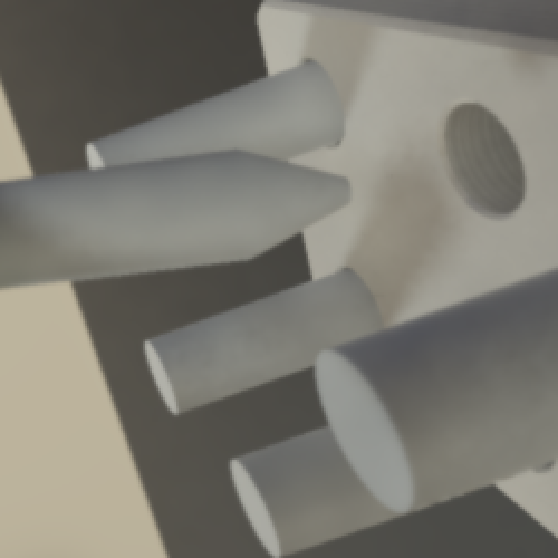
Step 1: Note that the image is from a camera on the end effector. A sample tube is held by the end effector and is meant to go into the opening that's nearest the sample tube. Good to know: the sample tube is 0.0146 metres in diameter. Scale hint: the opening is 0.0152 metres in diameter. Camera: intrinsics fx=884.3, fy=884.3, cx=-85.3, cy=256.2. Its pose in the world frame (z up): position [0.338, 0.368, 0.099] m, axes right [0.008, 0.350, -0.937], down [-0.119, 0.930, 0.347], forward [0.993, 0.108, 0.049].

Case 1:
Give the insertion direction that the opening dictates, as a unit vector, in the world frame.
[0.00, 0.00, -1.00]
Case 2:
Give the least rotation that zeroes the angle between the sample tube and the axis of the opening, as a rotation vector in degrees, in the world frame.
[-12, -6, 0]
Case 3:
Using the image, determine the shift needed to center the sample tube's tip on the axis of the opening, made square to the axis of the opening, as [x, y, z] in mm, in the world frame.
[-1.3, 1.9, 0.0]
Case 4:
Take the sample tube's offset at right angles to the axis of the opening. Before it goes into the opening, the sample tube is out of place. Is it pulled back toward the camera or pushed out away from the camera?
Pushed out
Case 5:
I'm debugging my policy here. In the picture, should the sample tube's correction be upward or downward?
Downward
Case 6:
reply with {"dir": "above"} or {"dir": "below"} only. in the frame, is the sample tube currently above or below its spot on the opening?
{"dir": "above"}
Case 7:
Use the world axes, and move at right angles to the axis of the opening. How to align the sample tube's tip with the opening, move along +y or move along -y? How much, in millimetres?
1.9 mm +y
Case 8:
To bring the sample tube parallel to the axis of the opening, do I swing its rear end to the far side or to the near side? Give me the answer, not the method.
near side
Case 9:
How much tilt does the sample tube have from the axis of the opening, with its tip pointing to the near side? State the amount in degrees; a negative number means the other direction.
+3
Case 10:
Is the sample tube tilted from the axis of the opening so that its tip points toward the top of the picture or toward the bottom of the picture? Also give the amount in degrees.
13 degrees down
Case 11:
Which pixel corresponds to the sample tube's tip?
[346, 190]
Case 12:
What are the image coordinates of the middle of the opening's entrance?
[478, 160]
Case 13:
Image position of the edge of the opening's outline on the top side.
[454, 106]
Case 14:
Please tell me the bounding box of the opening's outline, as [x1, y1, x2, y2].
[440, 104, 521, 216]
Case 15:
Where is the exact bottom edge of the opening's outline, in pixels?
[503, 215]
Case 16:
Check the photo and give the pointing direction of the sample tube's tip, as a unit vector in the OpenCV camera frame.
[0.98, -0.13, -0.12]
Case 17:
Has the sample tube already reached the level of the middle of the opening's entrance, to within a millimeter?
no
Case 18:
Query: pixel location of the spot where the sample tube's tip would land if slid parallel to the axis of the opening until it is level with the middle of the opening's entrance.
[467, 146]
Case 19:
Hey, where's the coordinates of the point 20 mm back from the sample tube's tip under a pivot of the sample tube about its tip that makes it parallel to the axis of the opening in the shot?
[199, 244]
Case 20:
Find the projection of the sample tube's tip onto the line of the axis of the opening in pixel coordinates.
[355, 205]
